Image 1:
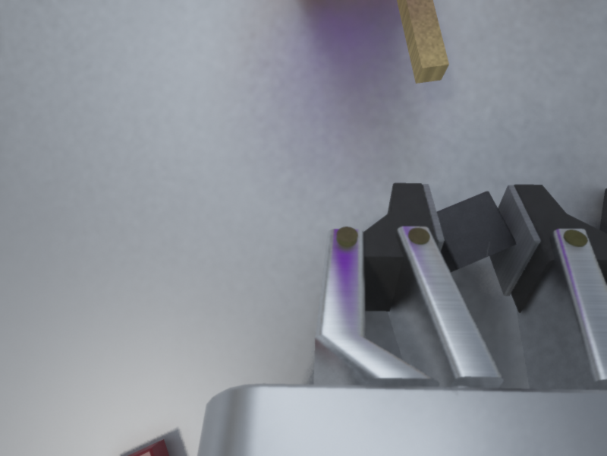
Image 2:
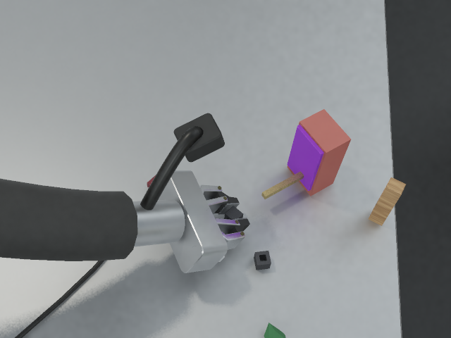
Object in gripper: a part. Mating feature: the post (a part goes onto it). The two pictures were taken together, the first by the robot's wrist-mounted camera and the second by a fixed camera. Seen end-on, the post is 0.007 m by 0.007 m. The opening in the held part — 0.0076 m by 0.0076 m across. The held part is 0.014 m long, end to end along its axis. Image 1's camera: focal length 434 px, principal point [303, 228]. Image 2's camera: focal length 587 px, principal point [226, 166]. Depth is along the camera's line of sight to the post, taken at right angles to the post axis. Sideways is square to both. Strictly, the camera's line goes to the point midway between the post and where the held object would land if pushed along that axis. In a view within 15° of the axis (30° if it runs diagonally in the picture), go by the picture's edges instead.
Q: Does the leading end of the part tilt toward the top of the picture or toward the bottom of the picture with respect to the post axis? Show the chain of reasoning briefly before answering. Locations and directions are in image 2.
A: Leading end at [237, 212]
10 mm back along its center line: [232, 218]
If it were straight, that would be at [230, 216]
The difference has a component of 2.0 px toward the bottom of the picture
At about 0.87 px/mm, that's 2.0 / 0.87 = 2.3 mm
Its rear end leans asin(2.3 / 10) = 13° that way, so its leading end points toward the top of the picture
=> up
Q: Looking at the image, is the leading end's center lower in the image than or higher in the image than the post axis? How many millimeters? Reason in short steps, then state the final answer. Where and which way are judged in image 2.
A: Leading end at [237, 212], post at [263, 195]
Gap along the axis ≈ 34.8 mm
Pushed straight on, it lands at [262, 199]
Its miss has a component of 2.4 px toward the bottom of the picture
Scale that way ≈ 0.86 px/mm
Offset = 2.4 / 0.86 = 2.8 mm
=> lower, 2.8 mm
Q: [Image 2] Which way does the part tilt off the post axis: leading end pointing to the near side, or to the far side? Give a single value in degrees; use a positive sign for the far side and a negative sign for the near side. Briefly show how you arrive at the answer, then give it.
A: If it were straight, the part would be seen about 72° from end-on
It's seen about 68° from end-on
Its rear end leans 72 - 68 = 4° to the near side, so its leading end points to the far side
=> 4
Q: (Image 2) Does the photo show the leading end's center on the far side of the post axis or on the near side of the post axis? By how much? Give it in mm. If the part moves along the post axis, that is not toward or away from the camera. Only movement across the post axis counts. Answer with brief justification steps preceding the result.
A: Image 2: leading end at [237, 212], post at [263, 195]
Image 1: leading end at [449, 210], post at [431, 74]
Let g be the gap along the axis, d the offset away from image 2's camera, and s the offset downward in image 2
s ≈ 2.8 mm
In image 2 it looks 35.3 mm out along the axis: 0.93 g + 0.36 d = 35.3
In image 1 it looks -3.6 mm across the axis (right is positive): -0.69 d + 0.72 s = -3.6
Solving: g = 34.8 mm, d = 8.1 mm
=> far side, 8.1 mm
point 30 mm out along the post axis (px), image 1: [457, 182]
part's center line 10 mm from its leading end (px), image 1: [467, 245]
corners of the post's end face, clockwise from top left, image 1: [422, 68], [449, 64], [441, 80], [415, 83]
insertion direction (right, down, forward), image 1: [-0.14, -0.96, 0.24]
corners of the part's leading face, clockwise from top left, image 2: [233, 205], [243, 213], [242, 220], [232, 211]
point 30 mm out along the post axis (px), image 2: [242, 207]
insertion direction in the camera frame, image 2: [0.84, -0.43, 0.33]
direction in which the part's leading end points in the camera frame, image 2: [0.68, -0.60, 0.42]
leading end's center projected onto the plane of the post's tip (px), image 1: [422, 92]
